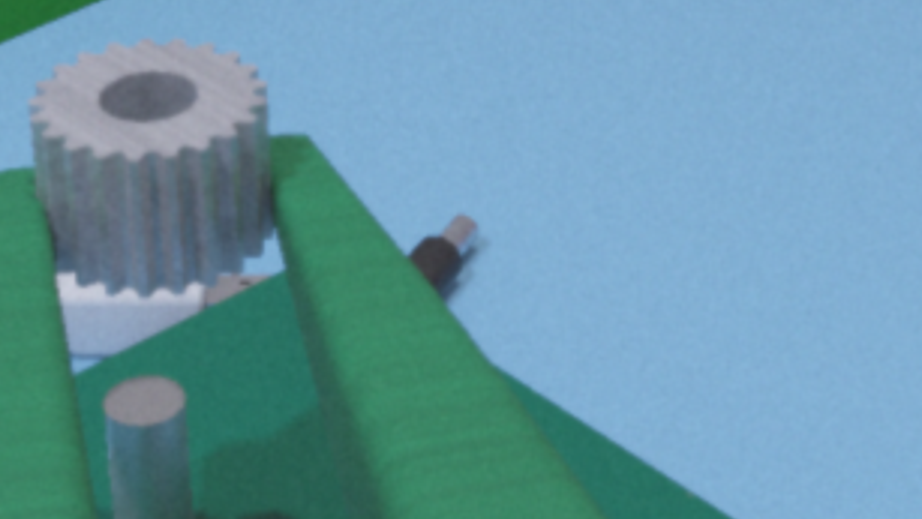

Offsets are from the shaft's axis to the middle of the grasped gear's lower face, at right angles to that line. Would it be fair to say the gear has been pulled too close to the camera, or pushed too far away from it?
pulled
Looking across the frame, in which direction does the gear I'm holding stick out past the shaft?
To the right.
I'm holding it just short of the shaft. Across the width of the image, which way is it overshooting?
To the right.
